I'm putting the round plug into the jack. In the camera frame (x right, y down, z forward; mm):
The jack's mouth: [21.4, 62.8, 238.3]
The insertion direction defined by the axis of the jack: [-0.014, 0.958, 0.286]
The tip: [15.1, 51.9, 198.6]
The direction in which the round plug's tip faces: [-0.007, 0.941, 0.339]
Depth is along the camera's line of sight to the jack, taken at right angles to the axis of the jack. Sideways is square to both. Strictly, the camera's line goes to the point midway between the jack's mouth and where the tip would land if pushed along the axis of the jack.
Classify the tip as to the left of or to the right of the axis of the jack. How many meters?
0.0030 m left
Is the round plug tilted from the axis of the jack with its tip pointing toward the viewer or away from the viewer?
Away
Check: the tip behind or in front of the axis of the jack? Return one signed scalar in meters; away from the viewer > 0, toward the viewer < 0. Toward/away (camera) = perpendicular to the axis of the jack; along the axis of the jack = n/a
-0.0354
